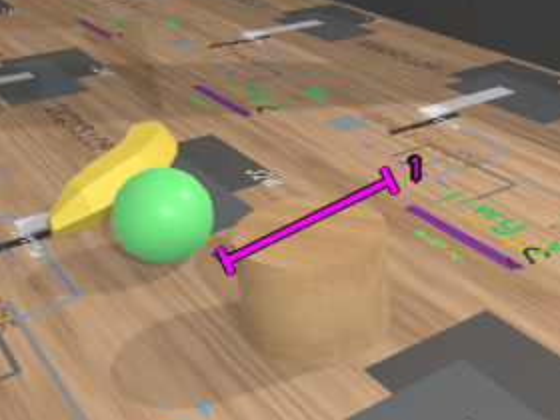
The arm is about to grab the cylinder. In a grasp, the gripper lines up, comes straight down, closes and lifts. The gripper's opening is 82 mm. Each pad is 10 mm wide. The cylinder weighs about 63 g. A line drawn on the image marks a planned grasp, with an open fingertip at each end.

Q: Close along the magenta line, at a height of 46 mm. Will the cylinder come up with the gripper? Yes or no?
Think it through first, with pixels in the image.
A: Open fingertips: (225, 261) and (389, 180)
Way in: clear.
Between the pads: nothing. They close 4 mm short of it.
Answer: No
